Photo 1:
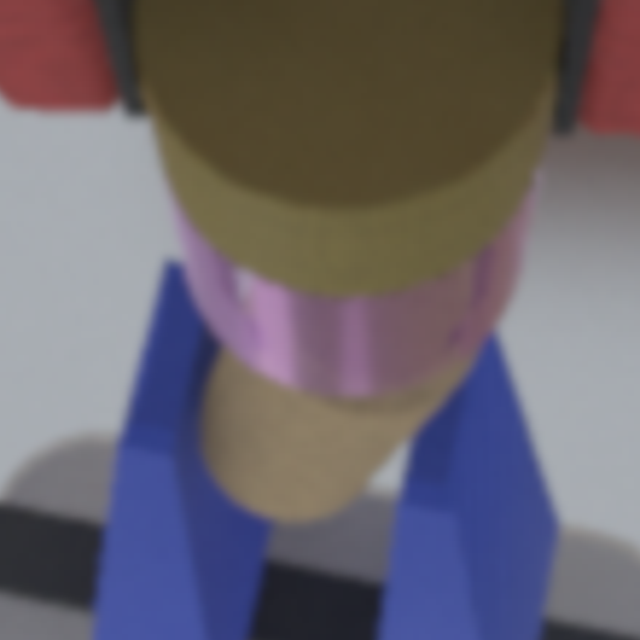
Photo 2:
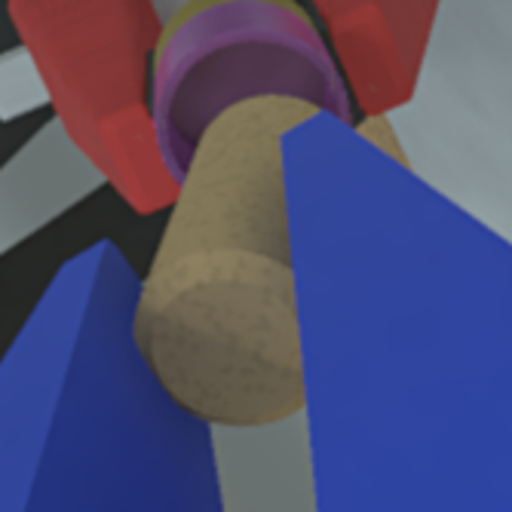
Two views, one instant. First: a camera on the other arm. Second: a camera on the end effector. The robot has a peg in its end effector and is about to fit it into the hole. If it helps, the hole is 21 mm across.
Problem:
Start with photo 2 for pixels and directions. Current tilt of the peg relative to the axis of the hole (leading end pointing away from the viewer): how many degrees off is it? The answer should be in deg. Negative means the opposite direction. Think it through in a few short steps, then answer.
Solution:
Leading end at (278, 164)
30 mm back along its center line: (245, 292)
If it were straight, that would be at (304, 257)
The difference has a component of 21.9 px away from the viewer
At about 9.88 px/mm, that's 21.9 / 9.88 = 2.2 mm
Its rear end leans asin(2.2 / 30) = 4° that way, so its leading end points toward the viewer
So: -4
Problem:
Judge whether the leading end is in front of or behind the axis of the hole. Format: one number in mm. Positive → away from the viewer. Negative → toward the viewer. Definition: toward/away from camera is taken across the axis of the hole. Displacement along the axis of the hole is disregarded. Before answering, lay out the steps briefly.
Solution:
Photo 2: leading end at (278, 164), hole at (253, 124)
Photo 1: leading end at (376, 295), hole at (354, 238)
Let g be the gap along the axis, d the offset away from photo 2's camera, and s the offset to the right in photo 2
s ≈ 1.7 mm
In photo 2 it looks 5.0 mm out along the axis: 0.28 g + 0.96 d - 0.01 s = 5.0
In photo 1 it looks 4.4 mm out along the axis: 0.41 g - 0.91 d - 0.06 s = 4.4
Solving: g = 13.7 mm, d = 1.2 mm
So: 1.2
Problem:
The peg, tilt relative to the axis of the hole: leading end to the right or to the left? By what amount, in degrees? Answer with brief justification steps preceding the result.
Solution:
Leading end at (278, 164)
30 mm back along its center line: (245, 292)
If it were straight, that would be at (304, 257)
The difference has a component of 65.5 px to the left
At about 10.52 px/mm, that's 65.5 / 10.52 = 6.2 mm
Its rear end leans asin(6.2 / 30) = 12° that way, so its leading end points to the right
So: right, 12°
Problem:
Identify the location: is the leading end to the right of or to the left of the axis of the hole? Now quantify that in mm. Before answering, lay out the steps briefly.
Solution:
Leading end at (278, 164), hole at (253, 124)
Gap along the axis ≈ 13.7 mm
Pushed straight in, it lands at (269, 131)
Its miss has a component of 13.9 px to the right
Scale that way ≈ 8.28 px/mm
Offset = 13.9 / 8.28 = 1.7 mm
So: right, 1.7 mm
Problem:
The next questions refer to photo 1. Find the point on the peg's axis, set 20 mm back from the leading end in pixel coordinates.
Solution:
(328, 371)
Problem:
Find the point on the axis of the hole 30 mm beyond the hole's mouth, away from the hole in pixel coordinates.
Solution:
(358, 385)
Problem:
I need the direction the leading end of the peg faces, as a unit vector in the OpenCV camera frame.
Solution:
[0.14, -0.24, -0.96]
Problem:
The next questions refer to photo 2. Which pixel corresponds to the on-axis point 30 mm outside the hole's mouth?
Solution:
(272, 203)
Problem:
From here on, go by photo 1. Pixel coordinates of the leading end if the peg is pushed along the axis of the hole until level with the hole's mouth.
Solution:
(376, 219)
